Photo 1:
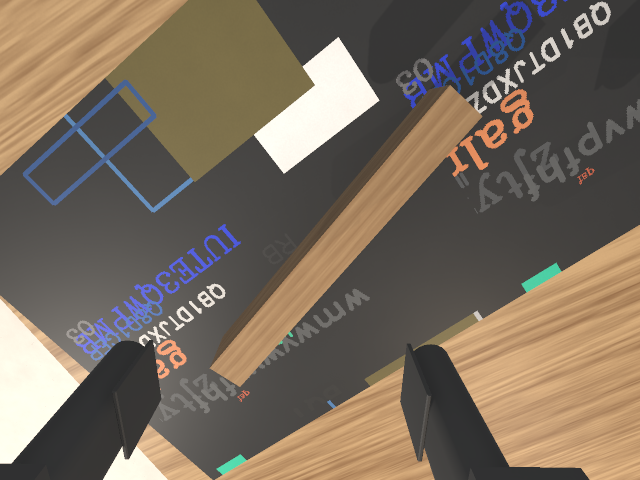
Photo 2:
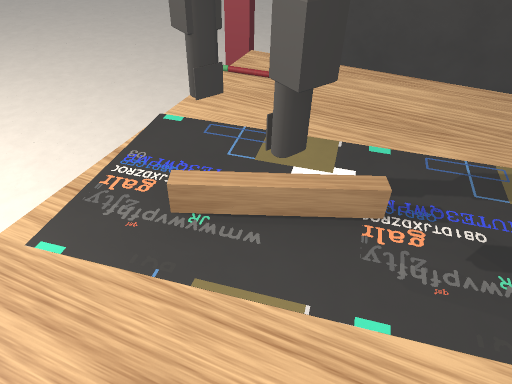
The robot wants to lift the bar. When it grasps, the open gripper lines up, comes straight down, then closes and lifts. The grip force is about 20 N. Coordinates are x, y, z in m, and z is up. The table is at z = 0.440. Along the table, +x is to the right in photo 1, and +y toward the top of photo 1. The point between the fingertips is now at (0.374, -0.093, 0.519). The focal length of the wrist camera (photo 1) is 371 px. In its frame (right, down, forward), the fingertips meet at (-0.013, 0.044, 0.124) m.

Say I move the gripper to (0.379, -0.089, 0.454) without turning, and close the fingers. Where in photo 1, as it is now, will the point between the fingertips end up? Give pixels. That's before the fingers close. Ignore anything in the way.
(301, 278)

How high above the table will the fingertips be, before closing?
0.014 m

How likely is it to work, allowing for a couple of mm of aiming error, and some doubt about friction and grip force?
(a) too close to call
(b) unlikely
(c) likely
c

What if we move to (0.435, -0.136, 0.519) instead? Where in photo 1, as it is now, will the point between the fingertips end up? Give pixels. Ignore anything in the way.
(446, 465)

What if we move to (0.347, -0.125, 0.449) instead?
(244, 336)

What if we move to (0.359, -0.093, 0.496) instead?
(248, 333)
